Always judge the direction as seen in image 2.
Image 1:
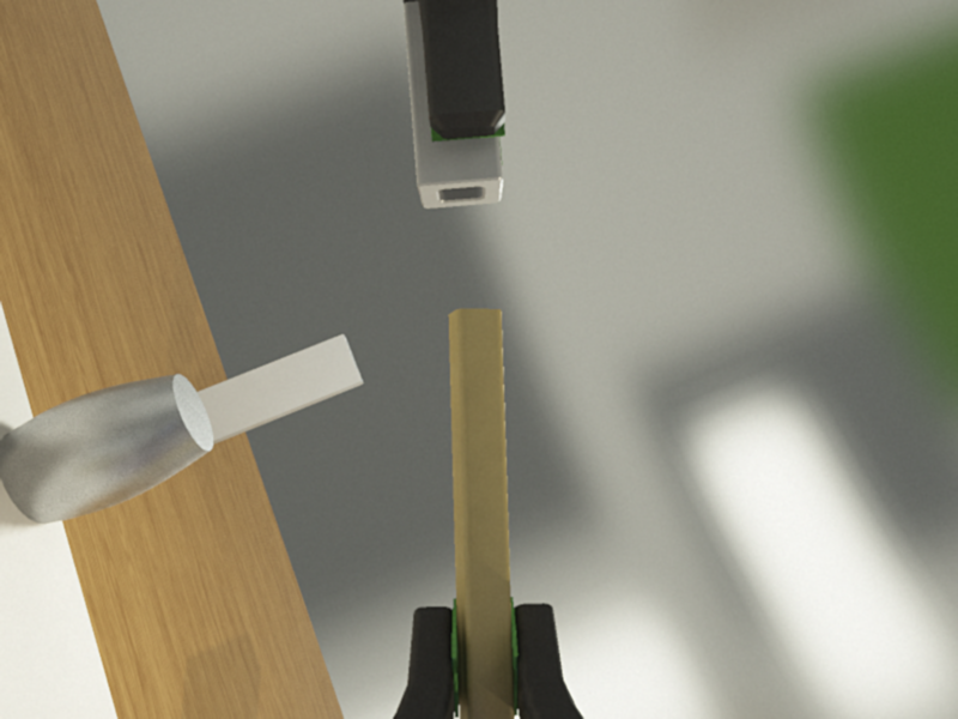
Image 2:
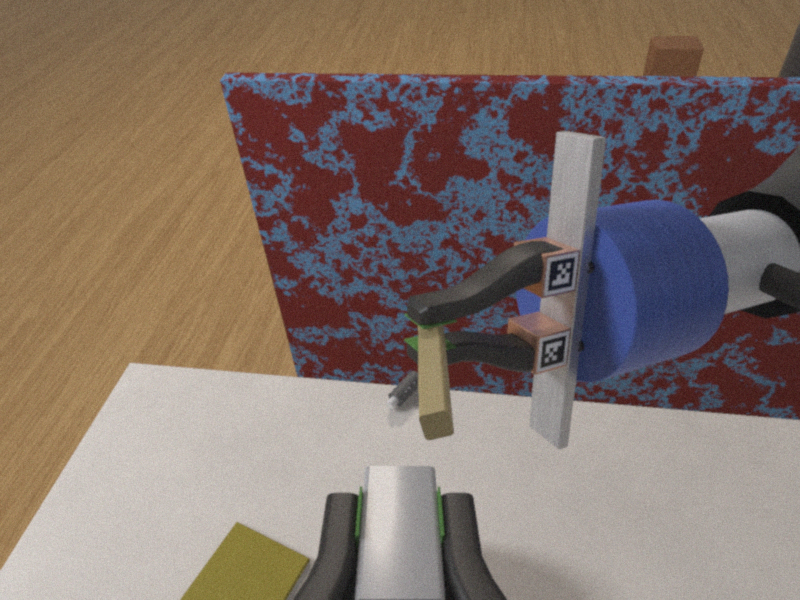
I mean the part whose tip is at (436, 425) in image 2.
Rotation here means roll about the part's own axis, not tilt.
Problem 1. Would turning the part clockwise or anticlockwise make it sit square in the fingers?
Clockwise
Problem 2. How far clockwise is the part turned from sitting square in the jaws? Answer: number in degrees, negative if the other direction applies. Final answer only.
-16
